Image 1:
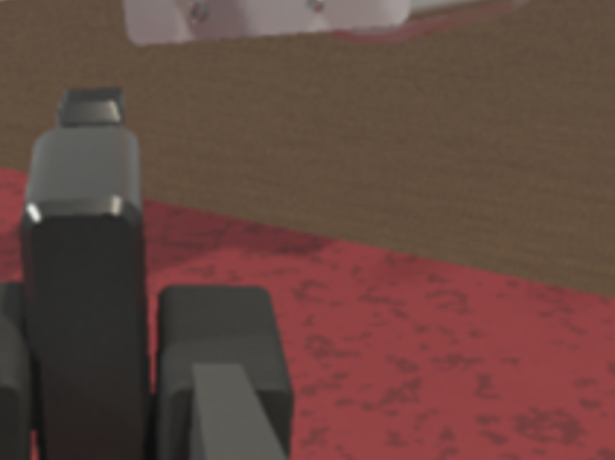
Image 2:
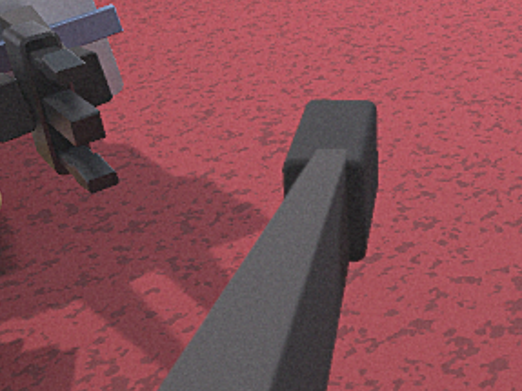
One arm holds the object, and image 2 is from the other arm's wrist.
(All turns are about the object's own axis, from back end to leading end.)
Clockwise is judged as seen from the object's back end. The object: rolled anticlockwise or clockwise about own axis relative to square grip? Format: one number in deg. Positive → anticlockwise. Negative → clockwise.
4
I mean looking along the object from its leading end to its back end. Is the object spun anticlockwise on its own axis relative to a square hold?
no
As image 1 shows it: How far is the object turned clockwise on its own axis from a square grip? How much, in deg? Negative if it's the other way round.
-4
